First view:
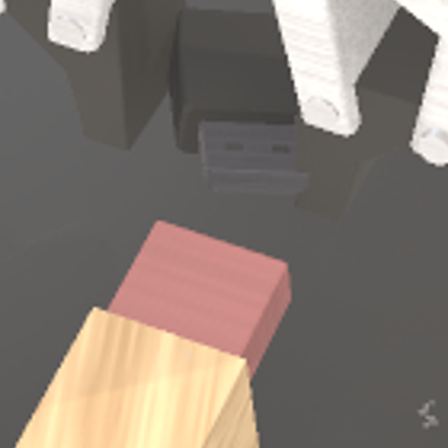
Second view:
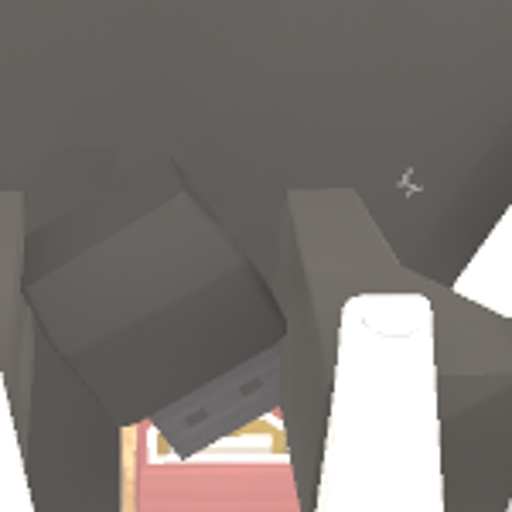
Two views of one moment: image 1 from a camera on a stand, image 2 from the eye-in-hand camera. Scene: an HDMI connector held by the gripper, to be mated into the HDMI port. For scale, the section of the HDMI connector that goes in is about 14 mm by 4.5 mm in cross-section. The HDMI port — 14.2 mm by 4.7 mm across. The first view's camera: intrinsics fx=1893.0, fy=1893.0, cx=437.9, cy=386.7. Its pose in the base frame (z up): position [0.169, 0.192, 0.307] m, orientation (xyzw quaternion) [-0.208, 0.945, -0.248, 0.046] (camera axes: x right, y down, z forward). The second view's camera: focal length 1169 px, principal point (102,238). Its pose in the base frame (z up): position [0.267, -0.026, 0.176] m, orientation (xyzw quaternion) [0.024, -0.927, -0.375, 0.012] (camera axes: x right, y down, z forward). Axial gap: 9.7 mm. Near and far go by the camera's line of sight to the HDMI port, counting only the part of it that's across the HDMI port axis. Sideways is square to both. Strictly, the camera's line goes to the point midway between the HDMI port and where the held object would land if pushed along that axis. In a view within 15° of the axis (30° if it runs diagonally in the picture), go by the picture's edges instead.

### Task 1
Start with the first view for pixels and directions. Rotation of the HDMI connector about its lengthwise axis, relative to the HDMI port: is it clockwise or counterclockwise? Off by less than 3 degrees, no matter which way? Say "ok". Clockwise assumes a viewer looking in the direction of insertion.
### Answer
Counterclockwise

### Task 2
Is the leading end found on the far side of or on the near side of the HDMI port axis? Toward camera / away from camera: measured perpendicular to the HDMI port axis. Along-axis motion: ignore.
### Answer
Near side

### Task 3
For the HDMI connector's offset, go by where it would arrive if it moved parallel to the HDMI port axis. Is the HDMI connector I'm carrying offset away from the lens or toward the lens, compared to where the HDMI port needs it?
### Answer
It's offset toward the lens.

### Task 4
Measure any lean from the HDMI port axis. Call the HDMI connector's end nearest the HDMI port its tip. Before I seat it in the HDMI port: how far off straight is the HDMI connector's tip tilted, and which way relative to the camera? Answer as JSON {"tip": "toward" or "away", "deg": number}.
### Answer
{"tip": "toward", "deg": 17.8}

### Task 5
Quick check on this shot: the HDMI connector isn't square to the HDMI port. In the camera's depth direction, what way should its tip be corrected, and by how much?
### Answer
Away from the camera, 17.8°

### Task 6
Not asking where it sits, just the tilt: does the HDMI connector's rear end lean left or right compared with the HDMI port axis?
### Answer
Left
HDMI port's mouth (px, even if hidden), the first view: (225,258)
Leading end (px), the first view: (258,183)
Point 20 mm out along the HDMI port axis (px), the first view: (286,142)
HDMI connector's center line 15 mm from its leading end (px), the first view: (246,101)
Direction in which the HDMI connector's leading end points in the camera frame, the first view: [0.16, 0.80, -0.58]
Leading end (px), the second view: (237,414)
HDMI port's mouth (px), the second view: (221,436)
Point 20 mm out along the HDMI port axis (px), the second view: (234,315)
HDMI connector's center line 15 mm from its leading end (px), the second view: (166,317)
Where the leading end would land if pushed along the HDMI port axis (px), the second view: (231,469)
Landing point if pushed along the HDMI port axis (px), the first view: (227,241)

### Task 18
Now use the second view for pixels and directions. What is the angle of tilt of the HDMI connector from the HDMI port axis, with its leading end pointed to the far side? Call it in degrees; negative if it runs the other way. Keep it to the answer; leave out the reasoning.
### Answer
-2.0
